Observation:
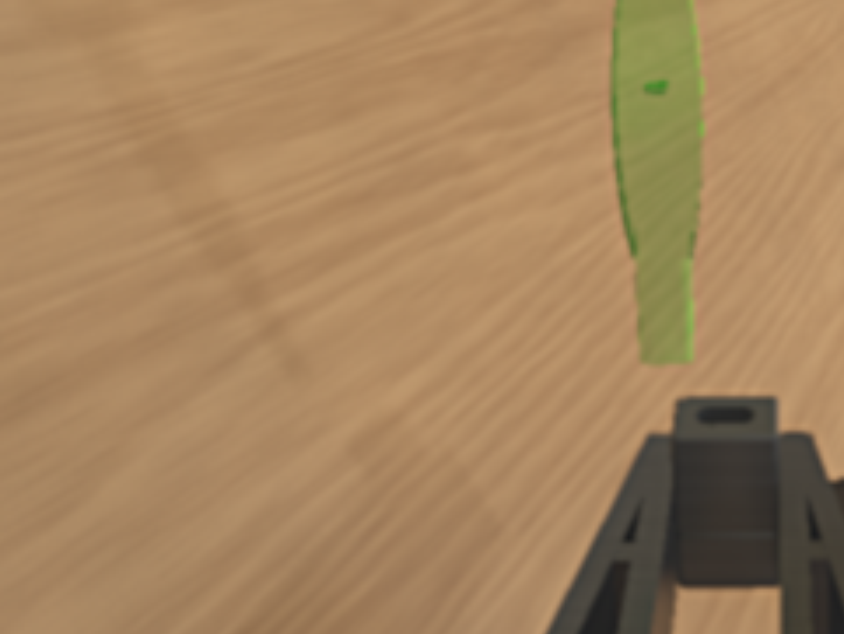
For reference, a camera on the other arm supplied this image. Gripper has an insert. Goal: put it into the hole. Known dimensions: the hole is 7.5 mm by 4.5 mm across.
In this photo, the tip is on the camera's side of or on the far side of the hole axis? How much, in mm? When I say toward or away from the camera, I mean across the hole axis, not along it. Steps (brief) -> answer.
Tip at (666, 359), hole at (725, 415)
Gap along the axis ≈ 10.1 mm
Pushed straight in, it lands at (670, 431)
Its miss has a component of 13.2 px towards the camera
Scale that way ≈ 4.18 px/mm
Offset = 13.2 / 4.18 = 3.2 mm
So: Camera's side, 3.2 mm
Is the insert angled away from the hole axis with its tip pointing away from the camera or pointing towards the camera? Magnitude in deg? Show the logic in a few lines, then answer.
If it were straight, the insert would be seen about 61° from end-on
It's seen about 69° from end-on
Its rear end leans 69 - 61 = 8° away from the camera, so its tip points towards the camera
So: Towards, 8°
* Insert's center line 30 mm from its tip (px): (658, 111)
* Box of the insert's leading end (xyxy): [639, 354, 693, 365]
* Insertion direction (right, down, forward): [0.01, 0.89, 0.45]
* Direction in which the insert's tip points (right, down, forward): [0.00, 0.94, 0.34]
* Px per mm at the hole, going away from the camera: 4.1
